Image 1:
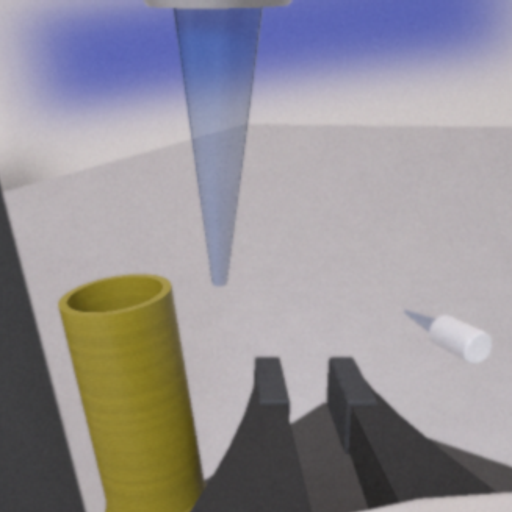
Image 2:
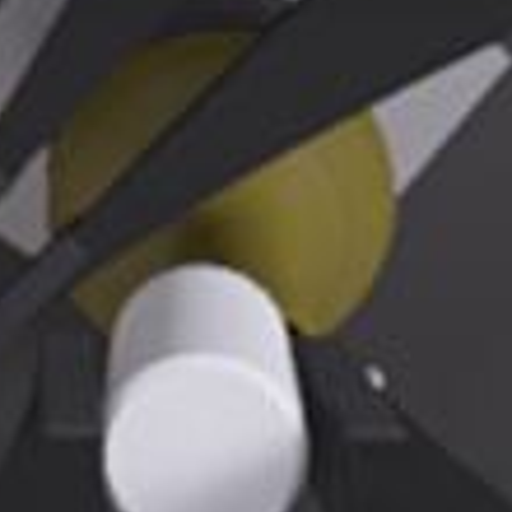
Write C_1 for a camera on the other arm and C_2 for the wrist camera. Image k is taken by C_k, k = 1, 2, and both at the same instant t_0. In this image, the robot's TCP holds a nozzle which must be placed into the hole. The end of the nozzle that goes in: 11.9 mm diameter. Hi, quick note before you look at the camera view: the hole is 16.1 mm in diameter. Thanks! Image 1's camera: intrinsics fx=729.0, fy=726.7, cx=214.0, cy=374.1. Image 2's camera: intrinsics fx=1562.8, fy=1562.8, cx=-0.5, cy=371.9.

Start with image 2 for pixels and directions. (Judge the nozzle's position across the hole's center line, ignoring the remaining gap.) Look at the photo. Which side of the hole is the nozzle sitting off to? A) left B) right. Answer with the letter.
A
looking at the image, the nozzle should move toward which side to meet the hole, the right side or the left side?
the right side
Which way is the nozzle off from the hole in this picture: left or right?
left
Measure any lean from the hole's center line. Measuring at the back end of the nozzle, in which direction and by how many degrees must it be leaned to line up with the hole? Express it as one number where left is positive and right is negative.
-2.0°
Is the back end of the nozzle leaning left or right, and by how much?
Left, 2.0°
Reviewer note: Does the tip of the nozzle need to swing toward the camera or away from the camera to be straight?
The tip needs to swing 7.1° toward the camera.
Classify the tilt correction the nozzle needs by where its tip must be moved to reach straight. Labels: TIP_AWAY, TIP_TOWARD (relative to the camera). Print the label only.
TIP_TOWARD
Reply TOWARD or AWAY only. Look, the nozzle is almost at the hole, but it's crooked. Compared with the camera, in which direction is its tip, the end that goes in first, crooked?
AWAY
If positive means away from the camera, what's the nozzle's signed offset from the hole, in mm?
-17 mm
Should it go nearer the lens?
No
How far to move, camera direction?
17 mm away from the camera.
